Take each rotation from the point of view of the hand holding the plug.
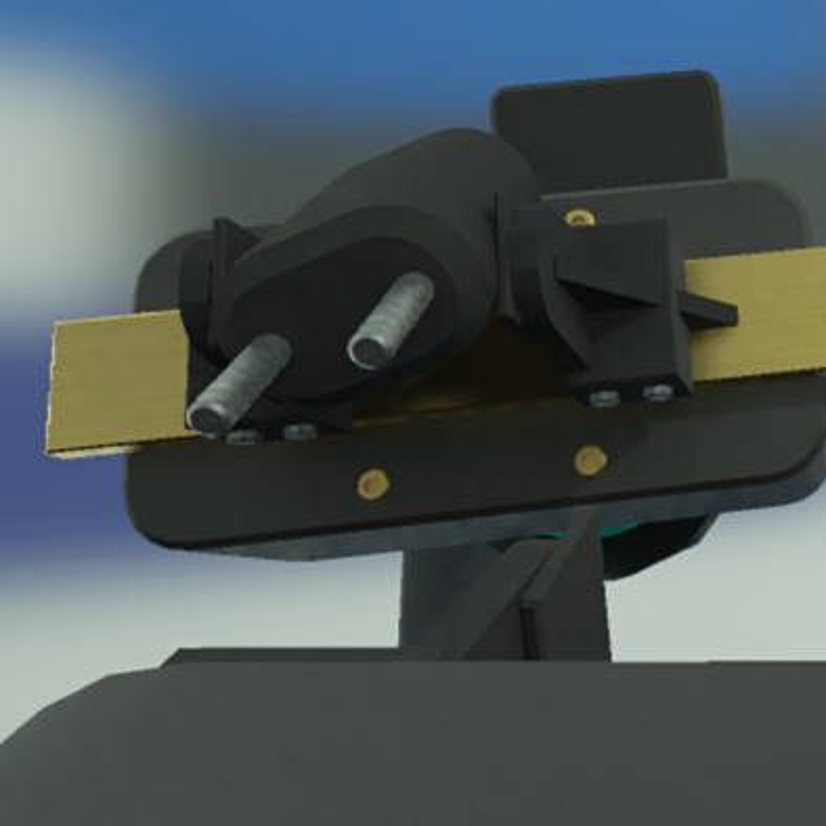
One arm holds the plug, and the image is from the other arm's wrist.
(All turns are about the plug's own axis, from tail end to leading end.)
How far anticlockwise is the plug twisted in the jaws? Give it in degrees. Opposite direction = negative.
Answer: -19
